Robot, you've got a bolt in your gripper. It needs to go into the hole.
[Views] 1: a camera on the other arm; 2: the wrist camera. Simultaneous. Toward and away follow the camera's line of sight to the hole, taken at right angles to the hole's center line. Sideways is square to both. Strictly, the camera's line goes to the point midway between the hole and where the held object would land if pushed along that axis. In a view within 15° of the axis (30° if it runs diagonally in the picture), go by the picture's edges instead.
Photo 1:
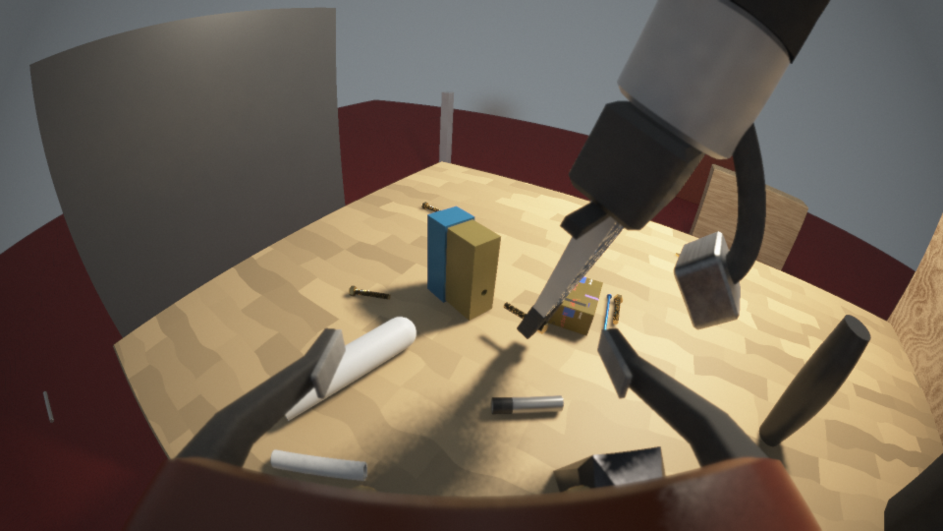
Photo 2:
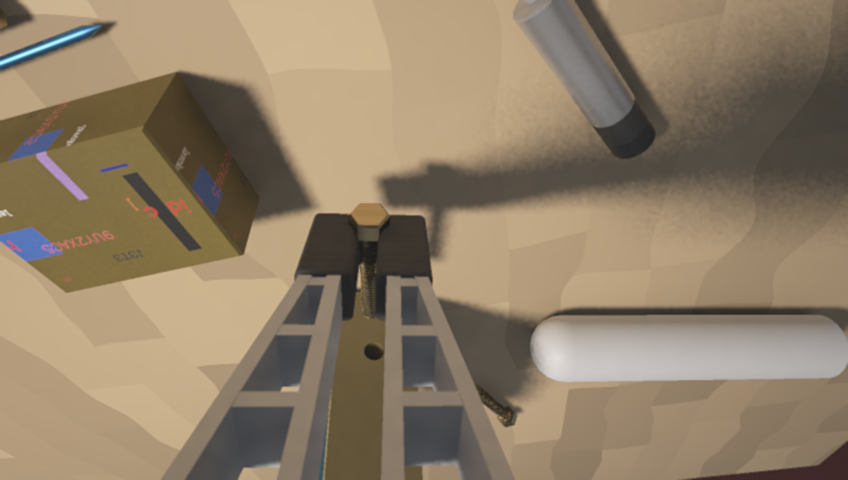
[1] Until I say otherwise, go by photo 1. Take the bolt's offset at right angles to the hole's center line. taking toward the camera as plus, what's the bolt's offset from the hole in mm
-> -2 mm

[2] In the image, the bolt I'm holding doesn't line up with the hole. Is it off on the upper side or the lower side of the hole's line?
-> upper

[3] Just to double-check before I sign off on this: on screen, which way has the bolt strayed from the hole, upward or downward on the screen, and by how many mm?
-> Upward, 2 mm

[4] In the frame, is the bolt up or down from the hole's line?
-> It's up from the line in the frame.

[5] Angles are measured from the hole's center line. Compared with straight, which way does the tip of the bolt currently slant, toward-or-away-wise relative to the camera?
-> Toward the camera

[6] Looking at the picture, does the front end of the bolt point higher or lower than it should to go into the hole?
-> lower
